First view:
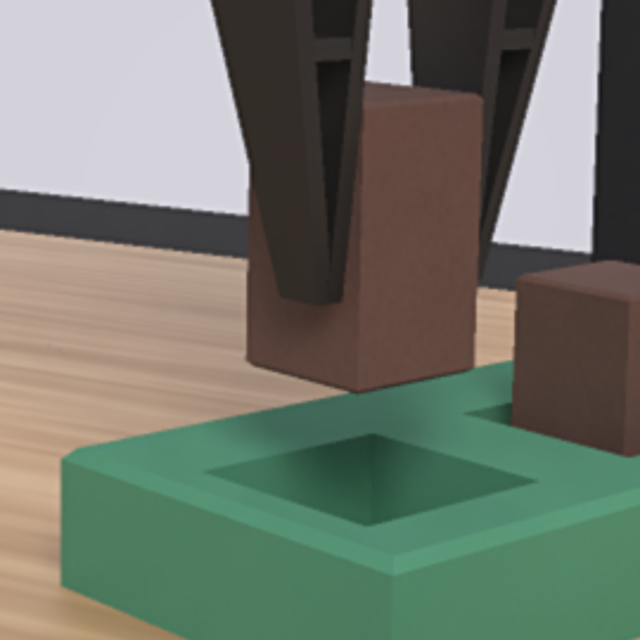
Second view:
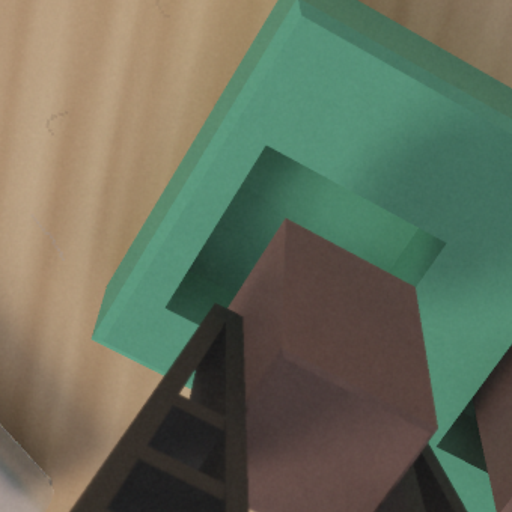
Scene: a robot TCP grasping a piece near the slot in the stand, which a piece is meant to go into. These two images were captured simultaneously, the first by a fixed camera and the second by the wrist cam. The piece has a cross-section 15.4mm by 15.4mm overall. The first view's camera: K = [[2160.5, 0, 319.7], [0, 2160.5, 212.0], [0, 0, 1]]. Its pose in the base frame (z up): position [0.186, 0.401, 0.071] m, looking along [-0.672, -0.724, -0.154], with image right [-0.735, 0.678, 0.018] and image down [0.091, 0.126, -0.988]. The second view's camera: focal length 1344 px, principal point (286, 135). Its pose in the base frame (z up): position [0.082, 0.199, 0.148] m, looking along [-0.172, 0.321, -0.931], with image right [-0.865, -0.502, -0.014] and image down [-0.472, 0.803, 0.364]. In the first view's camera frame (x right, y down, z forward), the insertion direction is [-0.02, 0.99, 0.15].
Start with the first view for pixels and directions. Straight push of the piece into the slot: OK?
Yes. It's lined up and straight, so guide it straight in.
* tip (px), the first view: (359, 369)
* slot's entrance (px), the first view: (370, 476)
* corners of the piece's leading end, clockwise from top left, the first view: (253, 366), (362, 346), (467, 372), (357, 394)
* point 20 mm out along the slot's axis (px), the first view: (374, 269)
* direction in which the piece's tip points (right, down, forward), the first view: [-0.02, 0.99, 0.15]
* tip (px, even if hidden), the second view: (312, 308)
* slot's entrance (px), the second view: (304, 275)
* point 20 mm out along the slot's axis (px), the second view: (303, 370)
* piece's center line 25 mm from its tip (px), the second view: (314, 448)
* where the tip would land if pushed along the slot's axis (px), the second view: (312, 263)
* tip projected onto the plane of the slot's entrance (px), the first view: (357, 472)
